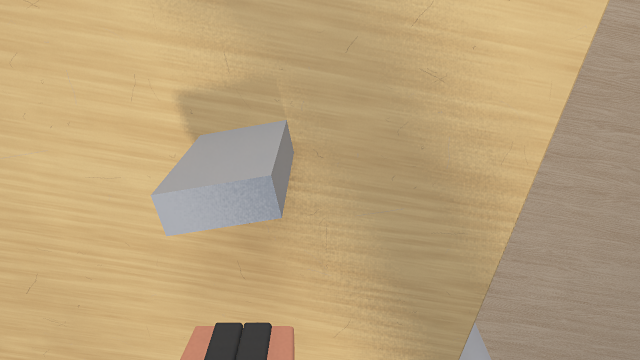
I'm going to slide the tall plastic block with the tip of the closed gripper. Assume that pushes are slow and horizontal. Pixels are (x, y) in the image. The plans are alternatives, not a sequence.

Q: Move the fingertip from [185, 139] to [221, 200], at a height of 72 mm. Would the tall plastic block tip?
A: Yes.

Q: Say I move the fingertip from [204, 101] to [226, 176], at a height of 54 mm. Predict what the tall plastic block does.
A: It starts to tip over.
